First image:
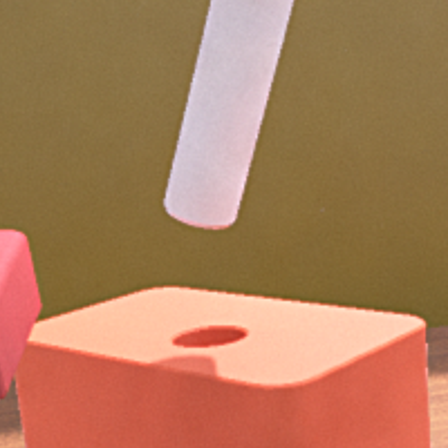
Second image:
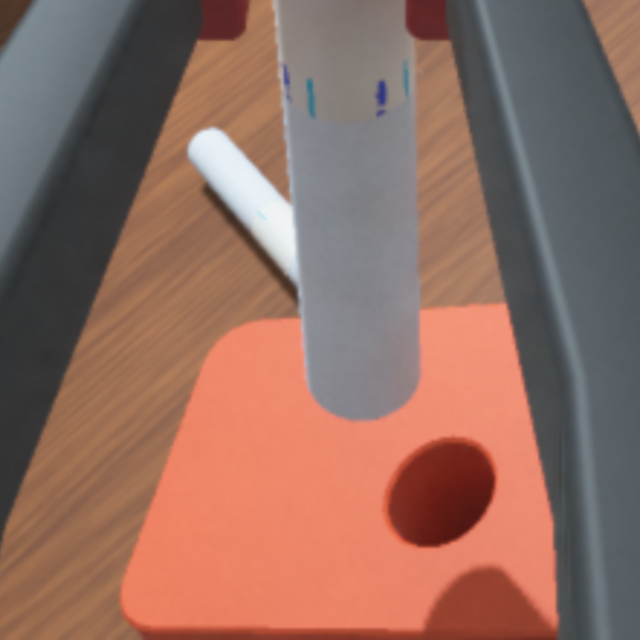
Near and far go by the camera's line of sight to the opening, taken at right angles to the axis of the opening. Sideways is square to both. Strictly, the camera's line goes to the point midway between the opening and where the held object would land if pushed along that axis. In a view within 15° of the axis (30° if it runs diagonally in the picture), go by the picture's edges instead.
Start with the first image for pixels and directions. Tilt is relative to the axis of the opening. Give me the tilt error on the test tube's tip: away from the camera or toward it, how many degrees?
Away from the camera, 12°
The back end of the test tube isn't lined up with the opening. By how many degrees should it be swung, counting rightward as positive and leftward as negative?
-18°
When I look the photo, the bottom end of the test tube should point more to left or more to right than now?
right
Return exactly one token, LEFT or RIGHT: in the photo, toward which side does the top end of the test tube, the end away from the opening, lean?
RIGHT
